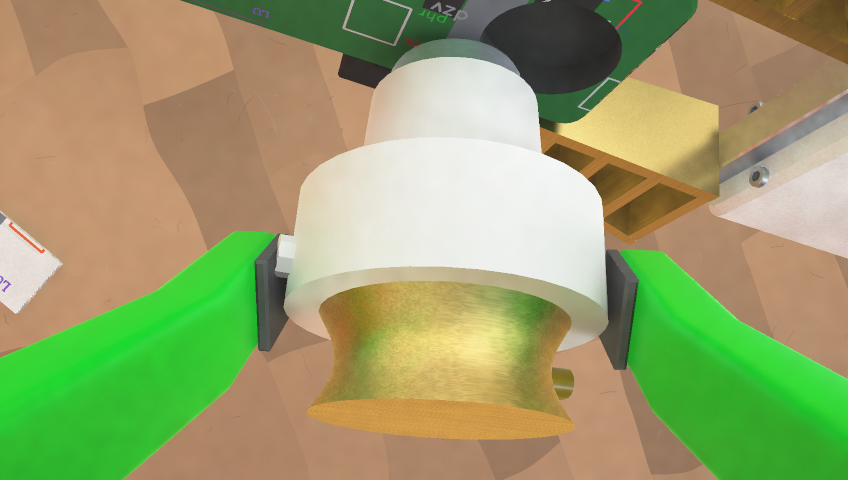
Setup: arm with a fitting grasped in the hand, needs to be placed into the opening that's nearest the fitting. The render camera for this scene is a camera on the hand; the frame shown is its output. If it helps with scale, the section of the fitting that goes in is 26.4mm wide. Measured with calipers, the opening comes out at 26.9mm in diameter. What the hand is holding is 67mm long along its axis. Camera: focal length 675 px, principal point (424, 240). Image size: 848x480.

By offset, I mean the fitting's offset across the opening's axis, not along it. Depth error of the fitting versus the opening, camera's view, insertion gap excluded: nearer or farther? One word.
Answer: farther
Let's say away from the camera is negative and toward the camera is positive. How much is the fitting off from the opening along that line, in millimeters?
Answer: -8 mm
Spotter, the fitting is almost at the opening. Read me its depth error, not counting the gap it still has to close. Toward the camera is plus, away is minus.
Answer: -8 mm
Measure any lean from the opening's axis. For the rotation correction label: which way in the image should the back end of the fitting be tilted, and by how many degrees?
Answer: Left, 5°
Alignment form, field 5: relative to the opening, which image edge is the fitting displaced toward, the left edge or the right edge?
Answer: Left edge
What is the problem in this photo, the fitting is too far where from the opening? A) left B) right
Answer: A
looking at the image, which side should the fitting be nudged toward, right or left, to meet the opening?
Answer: right
